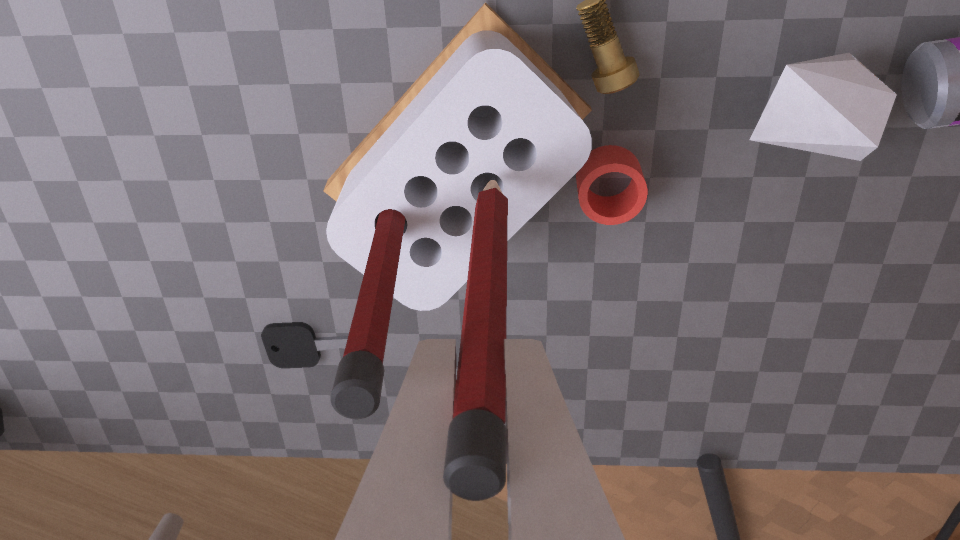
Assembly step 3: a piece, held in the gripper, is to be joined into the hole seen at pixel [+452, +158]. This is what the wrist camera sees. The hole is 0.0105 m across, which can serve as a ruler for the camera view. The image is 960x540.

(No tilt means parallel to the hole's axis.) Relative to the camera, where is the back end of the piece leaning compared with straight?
Away from the camera
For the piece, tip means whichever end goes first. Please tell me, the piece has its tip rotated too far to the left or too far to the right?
Too far to the right.
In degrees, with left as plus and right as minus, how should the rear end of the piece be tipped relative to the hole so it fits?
-5°
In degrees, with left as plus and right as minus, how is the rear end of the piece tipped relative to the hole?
+5°
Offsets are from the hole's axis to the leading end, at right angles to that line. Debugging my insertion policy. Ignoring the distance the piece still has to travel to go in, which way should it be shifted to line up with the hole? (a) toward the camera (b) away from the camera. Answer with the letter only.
a
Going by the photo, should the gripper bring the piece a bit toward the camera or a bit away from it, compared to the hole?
A bit toward the camera, 7.2 mm.
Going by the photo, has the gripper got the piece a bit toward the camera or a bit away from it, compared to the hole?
A bit away from the camera, 7.2 mm.
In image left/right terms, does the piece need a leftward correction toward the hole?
Yes
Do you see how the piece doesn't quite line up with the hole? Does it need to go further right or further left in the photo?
It needs to go further left.
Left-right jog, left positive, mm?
11.8 mm
